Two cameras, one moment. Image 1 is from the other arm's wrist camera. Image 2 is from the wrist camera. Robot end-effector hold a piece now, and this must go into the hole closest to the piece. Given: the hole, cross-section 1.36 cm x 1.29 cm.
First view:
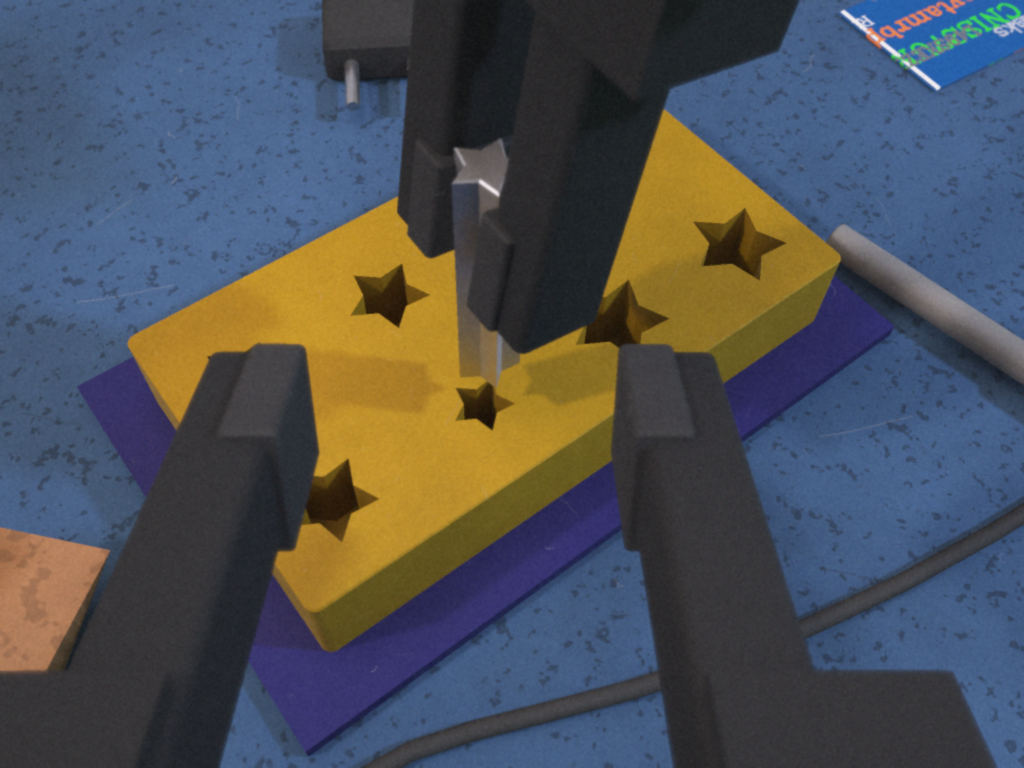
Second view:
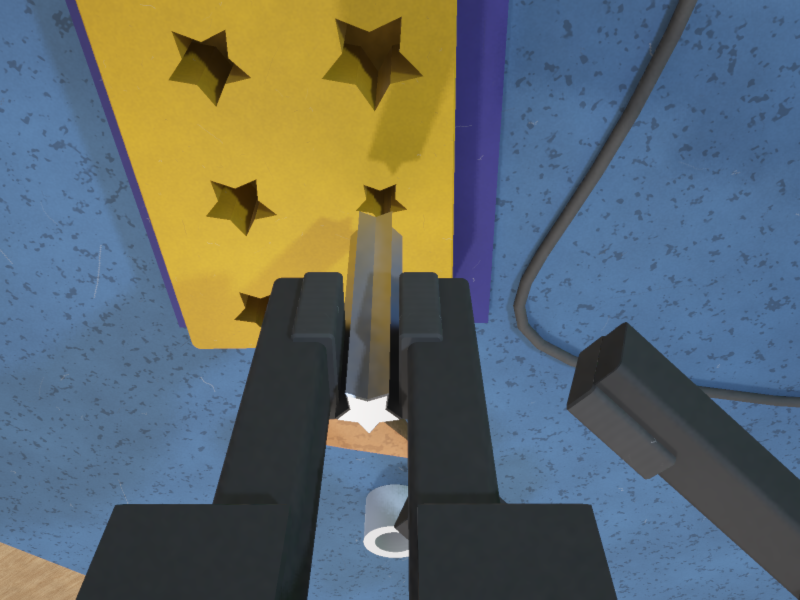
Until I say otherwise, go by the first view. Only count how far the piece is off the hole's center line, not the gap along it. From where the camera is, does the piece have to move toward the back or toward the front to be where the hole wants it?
front
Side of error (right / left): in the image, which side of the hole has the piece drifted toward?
Right
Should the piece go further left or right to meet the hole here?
left
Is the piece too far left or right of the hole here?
right
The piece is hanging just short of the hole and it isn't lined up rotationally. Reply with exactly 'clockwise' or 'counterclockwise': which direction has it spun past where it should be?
clockwise
